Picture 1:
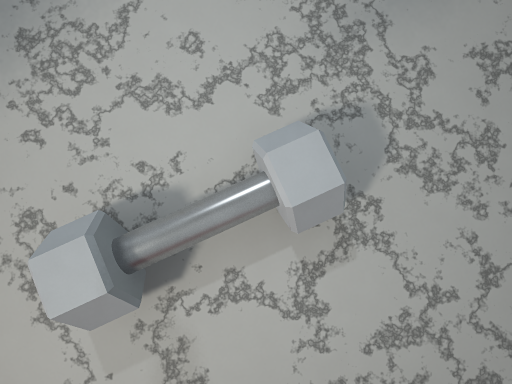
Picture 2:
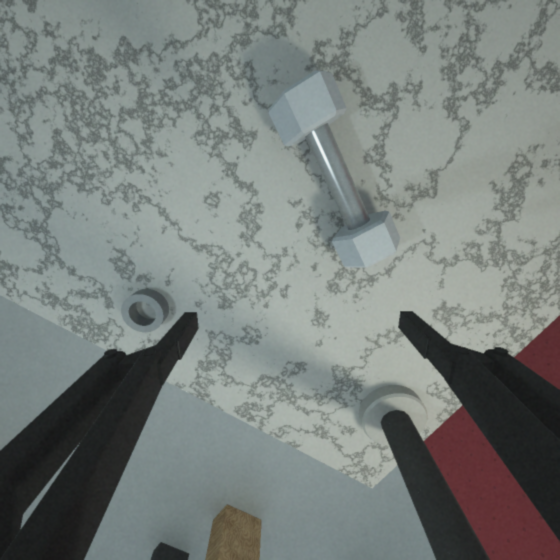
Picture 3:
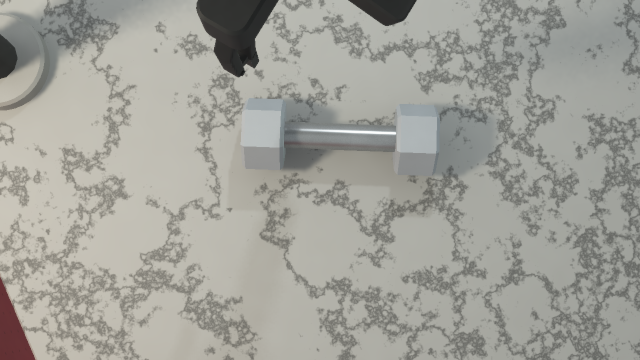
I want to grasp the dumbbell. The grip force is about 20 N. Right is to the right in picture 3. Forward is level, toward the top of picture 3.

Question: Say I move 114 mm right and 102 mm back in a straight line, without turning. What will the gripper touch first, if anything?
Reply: Nothing
